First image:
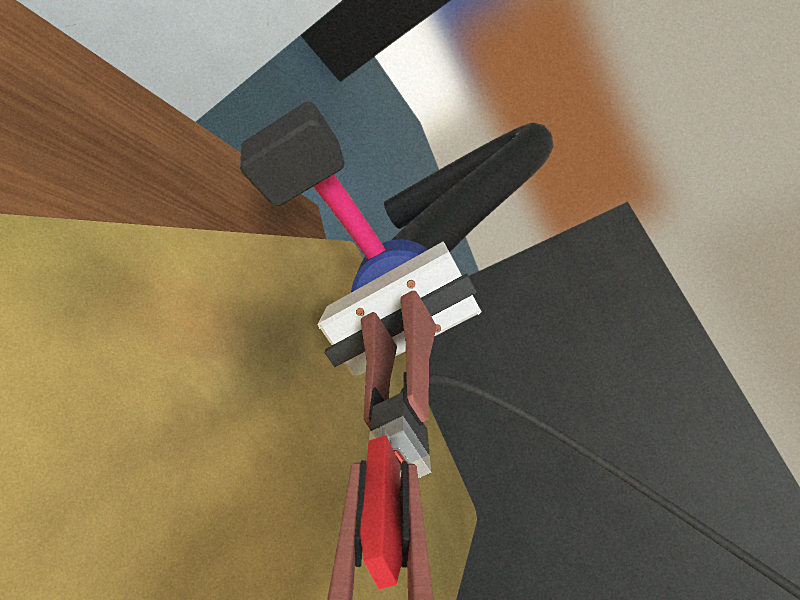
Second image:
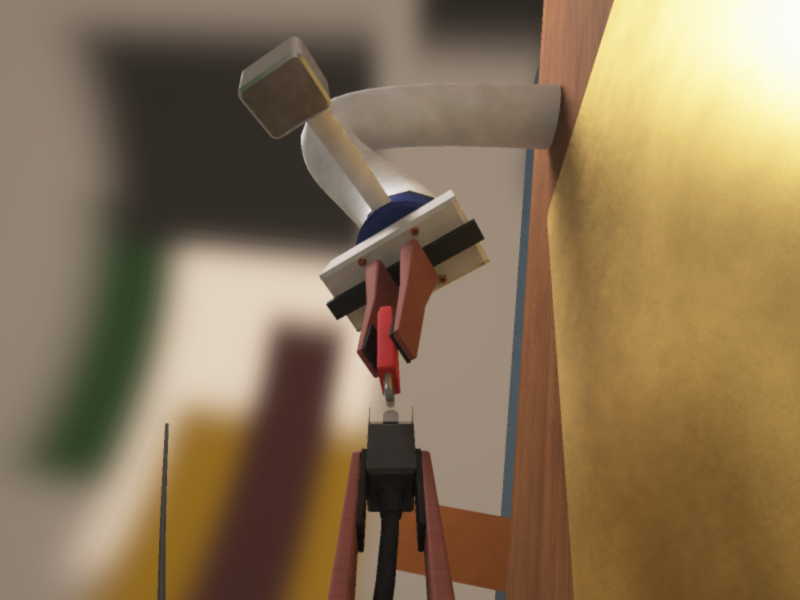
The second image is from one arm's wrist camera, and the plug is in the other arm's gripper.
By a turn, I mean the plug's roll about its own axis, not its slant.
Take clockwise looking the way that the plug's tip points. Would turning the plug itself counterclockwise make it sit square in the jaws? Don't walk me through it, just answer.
No

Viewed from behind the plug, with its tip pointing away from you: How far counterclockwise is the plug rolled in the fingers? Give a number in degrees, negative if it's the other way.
23.3

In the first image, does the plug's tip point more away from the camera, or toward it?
Away
